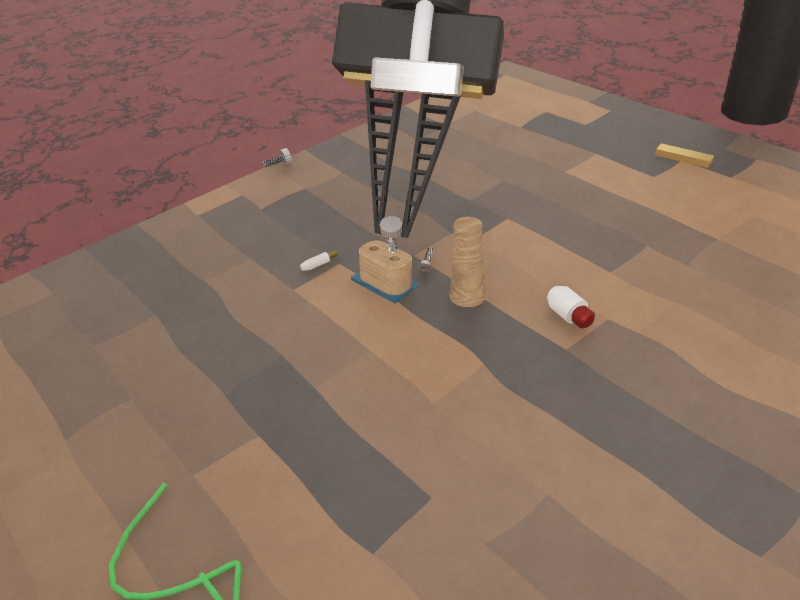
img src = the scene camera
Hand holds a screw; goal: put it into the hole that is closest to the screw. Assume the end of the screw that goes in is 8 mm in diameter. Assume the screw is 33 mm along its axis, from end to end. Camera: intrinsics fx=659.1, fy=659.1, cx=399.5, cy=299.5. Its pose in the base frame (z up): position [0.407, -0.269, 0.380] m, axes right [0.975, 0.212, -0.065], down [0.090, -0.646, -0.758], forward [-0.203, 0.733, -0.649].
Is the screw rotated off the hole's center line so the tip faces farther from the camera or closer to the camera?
Farther

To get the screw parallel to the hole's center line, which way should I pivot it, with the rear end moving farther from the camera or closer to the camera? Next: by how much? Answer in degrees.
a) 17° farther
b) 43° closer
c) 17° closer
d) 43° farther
a

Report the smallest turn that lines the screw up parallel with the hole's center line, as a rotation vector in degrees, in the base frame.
[-17, -1, 1]

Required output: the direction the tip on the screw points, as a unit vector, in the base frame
[-0.07, 0.21, -0.97]

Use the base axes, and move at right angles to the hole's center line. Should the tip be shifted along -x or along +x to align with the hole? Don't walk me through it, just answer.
+x

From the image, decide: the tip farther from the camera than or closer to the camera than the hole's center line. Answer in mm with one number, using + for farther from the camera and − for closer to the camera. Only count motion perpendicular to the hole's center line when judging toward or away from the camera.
2

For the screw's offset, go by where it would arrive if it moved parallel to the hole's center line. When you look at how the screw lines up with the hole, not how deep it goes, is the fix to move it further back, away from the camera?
No

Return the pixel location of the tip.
(392, 249)

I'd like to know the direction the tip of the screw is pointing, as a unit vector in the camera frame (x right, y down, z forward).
[0.04, 0.60, 0.80]

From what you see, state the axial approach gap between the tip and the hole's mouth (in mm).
7 mm

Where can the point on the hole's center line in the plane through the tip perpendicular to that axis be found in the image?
(394, 251)

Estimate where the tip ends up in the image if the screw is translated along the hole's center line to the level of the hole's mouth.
(392, 256)
